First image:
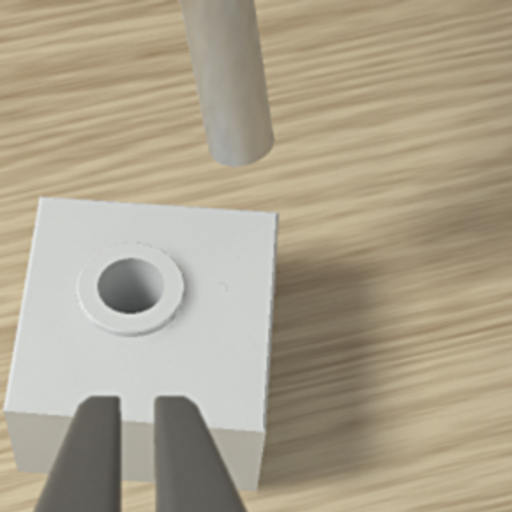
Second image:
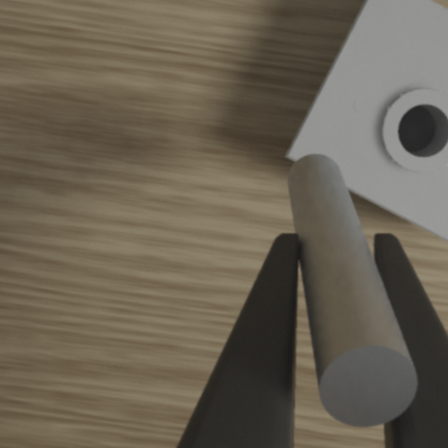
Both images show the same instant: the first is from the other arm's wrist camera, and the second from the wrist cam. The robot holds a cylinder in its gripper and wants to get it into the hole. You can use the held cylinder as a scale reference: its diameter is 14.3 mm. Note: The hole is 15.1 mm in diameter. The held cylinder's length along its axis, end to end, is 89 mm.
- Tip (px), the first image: (241, 144)
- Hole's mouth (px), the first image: (130, 285)
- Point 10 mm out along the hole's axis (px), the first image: (129, 259)
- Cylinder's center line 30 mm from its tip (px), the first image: (221, 26)
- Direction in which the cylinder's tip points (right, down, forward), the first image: [0.21, 0.61, 0.76]
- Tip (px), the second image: (314, 180)
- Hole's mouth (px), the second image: (424, 131)
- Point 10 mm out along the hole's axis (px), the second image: (429, 132)
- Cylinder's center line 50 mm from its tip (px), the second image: (336, 265)
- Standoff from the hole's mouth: 20.3 mm
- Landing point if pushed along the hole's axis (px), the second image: (315, 173)
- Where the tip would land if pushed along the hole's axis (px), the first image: (236, 202)

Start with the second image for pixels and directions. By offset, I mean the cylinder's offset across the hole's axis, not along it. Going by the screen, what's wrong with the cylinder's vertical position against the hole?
It's low

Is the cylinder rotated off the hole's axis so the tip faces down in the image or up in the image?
Up

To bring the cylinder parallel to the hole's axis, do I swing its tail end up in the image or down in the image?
Up

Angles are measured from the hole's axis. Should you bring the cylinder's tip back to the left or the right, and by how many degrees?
The right, 5°

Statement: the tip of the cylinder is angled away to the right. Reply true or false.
false

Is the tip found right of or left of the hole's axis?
Left

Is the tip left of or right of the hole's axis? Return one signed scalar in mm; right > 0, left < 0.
-31.2

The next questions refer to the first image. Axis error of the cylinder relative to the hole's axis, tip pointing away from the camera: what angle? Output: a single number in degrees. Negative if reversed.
-10
